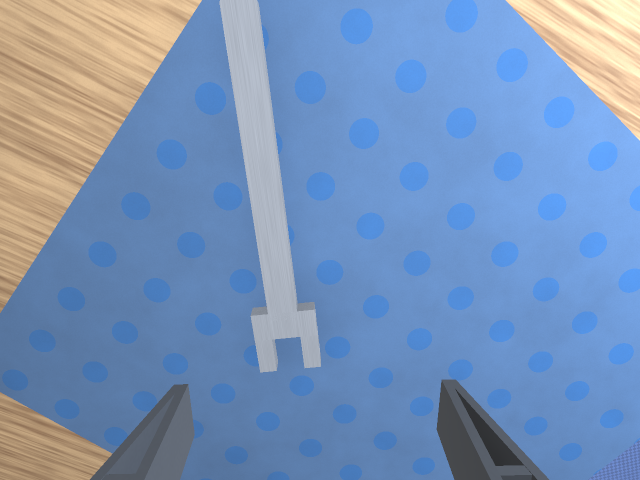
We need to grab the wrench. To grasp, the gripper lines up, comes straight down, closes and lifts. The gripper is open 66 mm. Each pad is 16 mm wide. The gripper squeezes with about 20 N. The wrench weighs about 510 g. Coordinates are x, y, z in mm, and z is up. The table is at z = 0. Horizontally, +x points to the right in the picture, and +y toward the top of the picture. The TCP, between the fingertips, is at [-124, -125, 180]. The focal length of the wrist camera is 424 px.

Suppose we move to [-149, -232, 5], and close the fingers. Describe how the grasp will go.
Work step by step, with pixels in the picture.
Open fingertips: [234, 363] and [324, 361]
Their height above the table: 5 mm
Way in: clear.
The fingers overlap it by 7 mm from their tips.
Width at the pads: 44 mm
Once gripped, the pads press on it head-on.
Weight: about 510 g
Center of mass: [270, 222], 106 mm horizontally from the middle of where it's gripped
That's more twist than the pads can resist.
Answer: It swings in the fingers, since they grip too far from its center of mass.

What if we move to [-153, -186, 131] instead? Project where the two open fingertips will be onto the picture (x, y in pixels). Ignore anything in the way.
[165, 449] and [323, 445]

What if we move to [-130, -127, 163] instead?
[187, 376] and [403, 372]

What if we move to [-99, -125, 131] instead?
[294, 318] and [469, 315]

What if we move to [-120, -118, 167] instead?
[214, 359] and [442, 355]

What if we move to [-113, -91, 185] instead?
[219, 305] and [505, 301]

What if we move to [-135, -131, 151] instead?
[183, 366] and [380, 362]
